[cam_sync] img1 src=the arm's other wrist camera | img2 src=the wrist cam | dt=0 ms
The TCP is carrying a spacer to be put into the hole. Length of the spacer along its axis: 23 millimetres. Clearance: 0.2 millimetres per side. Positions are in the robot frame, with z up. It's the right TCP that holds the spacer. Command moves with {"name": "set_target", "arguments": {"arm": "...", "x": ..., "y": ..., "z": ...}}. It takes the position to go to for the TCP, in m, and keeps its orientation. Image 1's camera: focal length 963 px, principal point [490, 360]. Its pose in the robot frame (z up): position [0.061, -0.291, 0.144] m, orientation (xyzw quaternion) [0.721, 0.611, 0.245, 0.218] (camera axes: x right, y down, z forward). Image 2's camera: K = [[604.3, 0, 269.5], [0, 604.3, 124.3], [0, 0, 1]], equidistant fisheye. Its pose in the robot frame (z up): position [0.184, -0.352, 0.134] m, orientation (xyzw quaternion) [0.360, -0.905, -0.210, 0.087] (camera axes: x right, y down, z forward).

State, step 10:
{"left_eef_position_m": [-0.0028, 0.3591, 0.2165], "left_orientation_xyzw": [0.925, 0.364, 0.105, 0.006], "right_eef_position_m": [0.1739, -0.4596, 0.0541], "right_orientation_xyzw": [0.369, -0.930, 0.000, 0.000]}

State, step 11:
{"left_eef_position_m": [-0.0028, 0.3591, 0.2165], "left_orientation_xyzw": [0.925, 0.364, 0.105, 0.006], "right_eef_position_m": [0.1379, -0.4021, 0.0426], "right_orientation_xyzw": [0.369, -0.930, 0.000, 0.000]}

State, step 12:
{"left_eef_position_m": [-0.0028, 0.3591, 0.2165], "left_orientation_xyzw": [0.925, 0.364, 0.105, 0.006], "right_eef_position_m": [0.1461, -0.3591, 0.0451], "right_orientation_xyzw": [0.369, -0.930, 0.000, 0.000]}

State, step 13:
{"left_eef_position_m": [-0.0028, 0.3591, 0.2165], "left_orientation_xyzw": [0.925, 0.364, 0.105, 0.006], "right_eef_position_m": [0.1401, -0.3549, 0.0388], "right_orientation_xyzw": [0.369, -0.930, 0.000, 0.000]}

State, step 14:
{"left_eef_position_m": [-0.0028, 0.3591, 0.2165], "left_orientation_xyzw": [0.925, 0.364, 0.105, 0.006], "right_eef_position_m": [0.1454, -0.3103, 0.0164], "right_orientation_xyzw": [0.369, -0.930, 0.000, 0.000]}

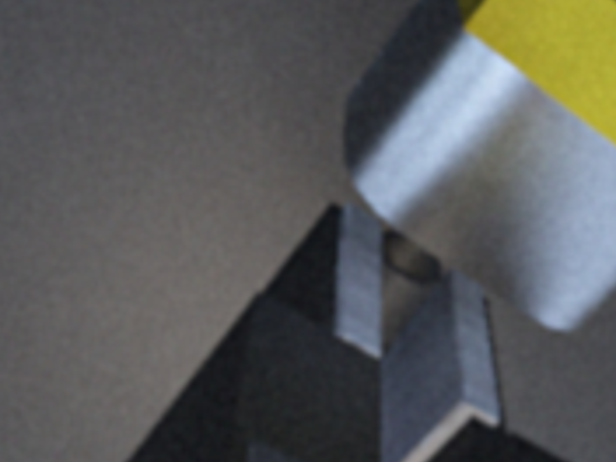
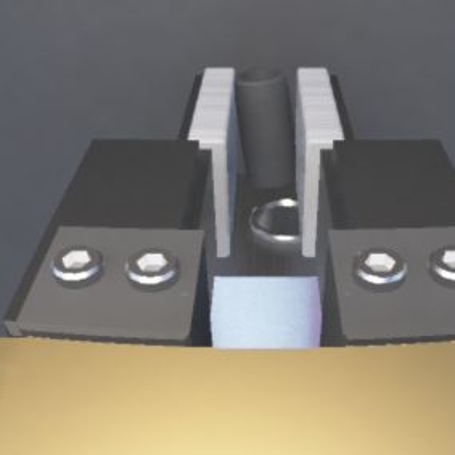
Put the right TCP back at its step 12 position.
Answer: {"name": "set_target", "arguments": {"arm": "right", "x": 0.1461, "y": -0.3591, "z": 0.0451}}
